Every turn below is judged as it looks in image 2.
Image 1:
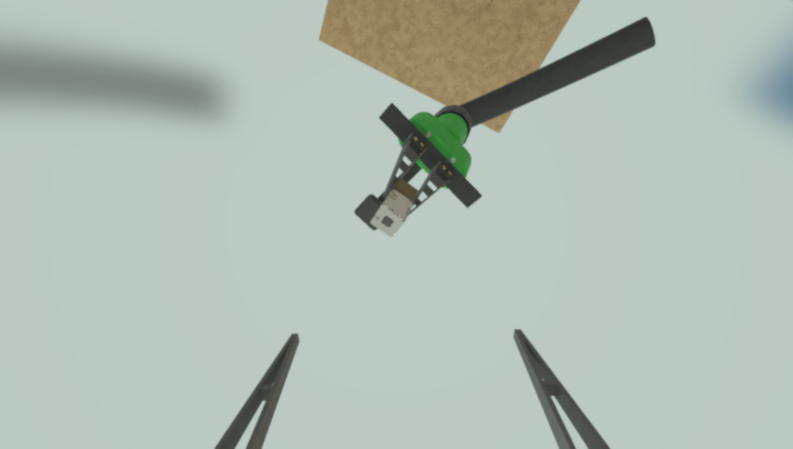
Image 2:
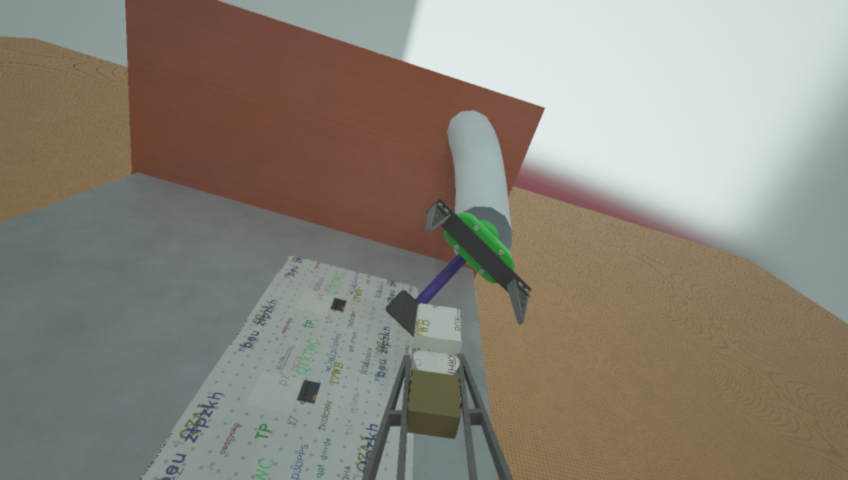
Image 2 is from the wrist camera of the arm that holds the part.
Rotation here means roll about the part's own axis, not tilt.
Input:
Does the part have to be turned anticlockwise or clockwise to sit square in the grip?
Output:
anticlockwise
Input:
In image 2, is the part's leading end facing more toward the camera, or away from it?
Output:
away
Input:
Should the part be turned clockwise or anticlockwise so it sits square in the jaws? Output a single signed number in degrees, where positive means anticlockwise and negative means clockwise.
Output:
9
